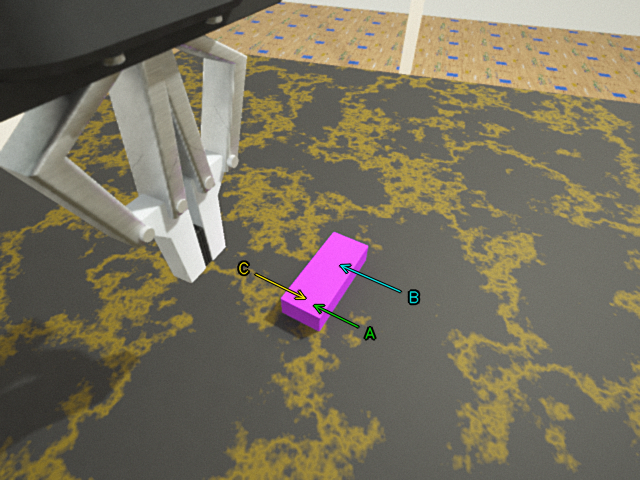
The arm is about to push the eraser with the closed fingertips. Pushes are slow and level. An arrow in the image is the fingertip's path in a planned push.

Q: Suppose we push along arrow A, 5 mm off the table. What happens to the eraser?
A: It slides, and turns clockwise by about 20° (seen from above).
